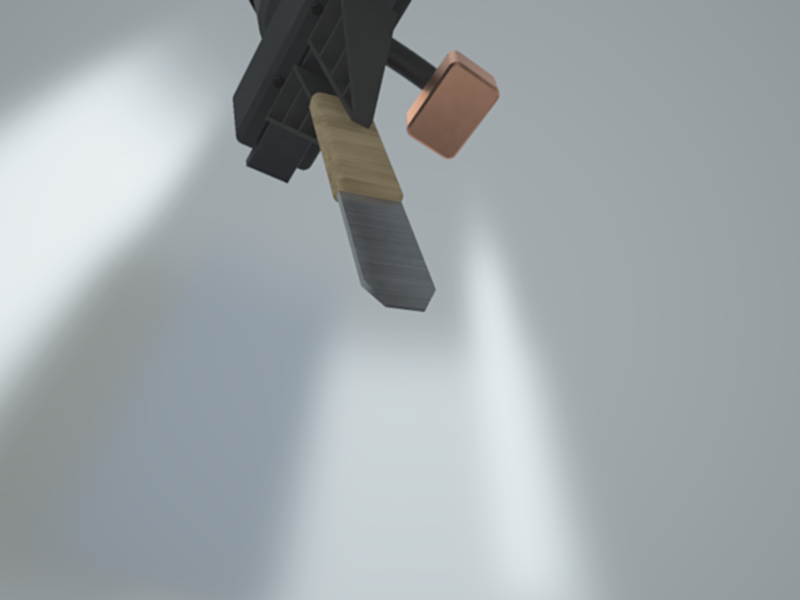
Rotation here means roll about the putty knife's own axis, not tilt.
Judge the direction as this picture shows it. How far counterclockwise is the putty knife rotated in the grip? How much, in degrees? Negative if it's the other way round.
14

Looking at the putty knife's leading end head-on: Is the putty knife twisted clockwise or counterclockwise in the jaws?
Counterclockwise

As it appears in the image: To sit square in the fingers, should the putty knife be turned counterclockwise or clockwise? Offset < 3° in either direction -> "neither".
Clockwise
